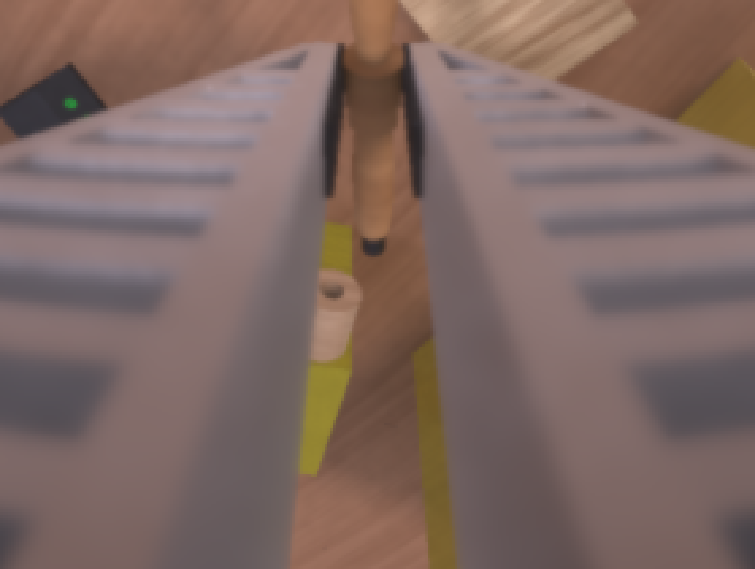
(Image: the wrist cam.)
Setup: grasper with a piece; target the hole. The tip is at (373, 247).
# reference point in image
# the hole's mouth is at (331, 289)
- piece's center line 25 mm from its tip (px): (373, 149)
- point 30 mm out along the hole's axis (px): (365, 167)
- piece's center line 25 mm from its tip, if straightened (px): (407, 134)
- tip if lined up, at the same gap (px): (348, 228)

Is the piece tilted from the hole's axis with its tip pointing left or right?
right

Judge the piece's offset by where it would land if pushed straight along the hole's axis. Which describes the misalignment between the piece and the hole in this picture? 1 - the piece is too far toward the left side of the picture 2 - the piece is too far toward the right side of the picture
2

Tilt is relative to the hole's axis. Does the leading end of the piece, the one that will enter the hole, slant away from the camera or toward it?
away

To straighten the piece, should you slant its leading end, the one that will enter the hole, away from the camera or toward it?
toward

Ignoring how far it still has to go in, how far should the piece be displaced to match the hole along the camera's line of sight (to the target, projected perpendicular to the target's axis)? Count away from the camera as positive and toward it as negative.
+3.2 mm

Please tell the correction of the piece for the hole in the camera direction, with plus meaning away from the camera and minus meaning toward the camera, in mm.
+3.2 mm
